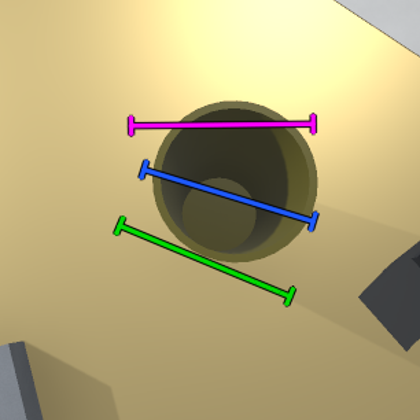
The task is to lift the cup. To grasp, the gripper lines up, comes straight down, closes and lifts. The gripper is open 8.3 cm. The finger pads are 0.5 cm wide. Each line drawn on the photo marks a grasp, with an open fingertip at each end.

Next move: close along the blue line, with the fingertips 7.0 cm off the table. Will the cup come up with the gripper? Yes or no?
Yes
